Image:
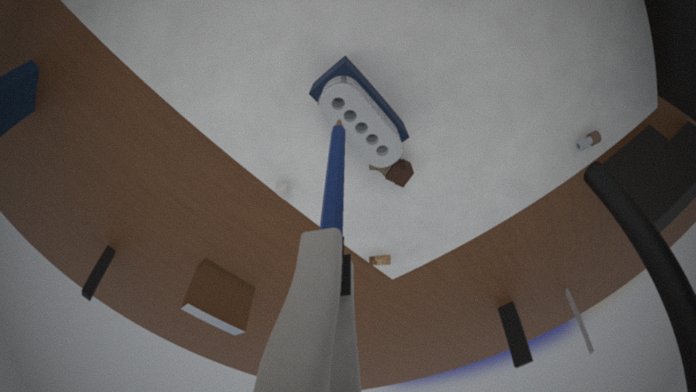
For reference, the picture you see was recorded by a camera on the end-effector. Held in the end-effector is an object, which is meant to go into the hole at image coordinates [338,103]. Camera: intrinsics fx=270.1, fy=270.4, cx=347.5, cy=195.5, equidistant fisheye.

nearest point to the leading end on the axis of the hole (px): [337, 107]
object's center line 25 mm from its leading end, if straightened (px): [338, 131]
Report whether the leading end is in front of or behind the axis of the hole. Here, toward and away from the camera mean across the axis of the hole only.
behind
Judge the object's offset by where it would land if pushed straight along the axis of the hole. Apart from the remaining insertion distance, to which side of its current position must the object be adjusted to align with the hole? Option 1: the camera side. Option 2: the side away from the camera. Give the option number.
1
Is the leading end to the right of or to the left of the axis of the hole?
right
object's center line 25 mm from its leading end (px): [338, 131]
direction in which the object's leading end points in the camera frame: [0.00, -0.63, 0.77]
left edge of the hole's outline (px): [331, 103]
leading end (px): [339, 118]
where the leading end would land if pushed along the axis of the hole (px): [339, 114]
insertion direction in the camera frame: [0.00, -0.63, 0.77]
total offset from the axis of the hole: 9.9 mm
